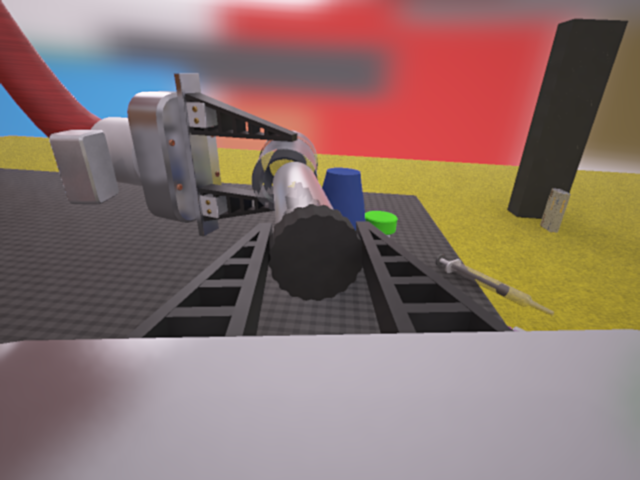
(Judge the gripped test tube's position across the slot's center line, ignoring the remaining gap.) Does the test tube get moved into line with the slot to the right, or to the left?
left
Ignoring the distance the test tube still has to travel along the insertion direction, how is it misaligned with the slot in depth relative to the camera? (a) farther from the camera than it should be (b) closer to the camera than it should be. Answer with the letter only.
b
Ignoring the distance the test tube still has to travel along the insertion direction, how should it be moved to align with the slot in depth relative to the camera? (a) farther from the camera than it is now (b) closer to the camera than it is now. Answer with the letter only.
a
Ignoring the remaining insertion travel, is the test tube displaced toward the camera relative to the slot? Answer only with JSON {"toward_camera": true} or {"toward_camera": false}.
{"toward_camera": true}
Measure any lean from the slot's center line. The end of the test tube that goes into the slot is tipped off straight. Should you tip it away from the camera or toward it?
toward
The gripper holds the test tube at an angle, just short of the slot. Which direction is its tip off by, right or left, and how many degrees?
Left, 5 degrees
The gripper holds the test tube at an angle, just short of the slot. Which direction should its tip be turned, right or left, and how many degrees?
Right, 5 degrees
